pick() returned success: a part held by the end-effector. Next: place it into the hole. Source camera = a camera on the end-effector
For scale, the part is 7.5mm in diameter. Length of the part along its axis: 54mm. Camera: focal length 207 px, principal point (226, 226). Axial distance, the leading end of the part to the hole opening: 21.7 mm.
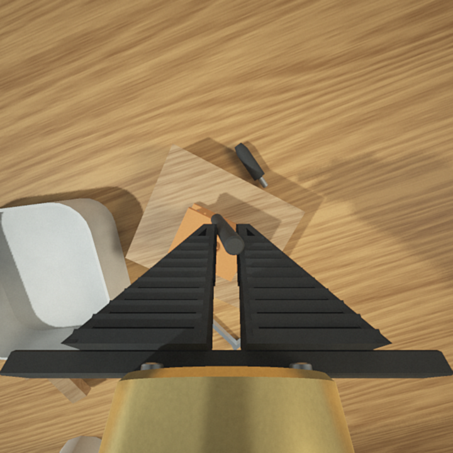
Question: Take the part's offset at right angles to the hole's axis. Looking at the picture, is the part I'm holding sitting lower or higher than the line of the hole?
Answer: higher
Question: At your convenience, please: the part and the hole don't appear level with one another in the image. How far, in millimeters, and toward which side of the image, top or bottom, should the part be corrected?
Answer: Toward the bottom, 24.7 mm
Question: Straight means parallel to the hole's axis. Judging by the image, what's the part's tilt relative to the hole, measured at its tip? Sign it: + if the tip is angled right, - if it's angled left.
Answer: -10°
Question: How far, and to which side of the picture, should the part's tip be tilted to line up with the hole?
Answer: 10° to the right
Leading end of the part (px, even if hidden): (216, 219)
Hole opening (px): (214, 246)
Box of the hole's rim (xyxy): [208, 241, 220, 251]
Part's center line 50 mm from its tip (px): (232, 243)
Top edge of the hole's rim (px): (214, 241)
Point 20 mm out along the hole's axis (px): (212, 256)
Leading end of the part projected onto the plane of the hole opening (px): (218, 213)
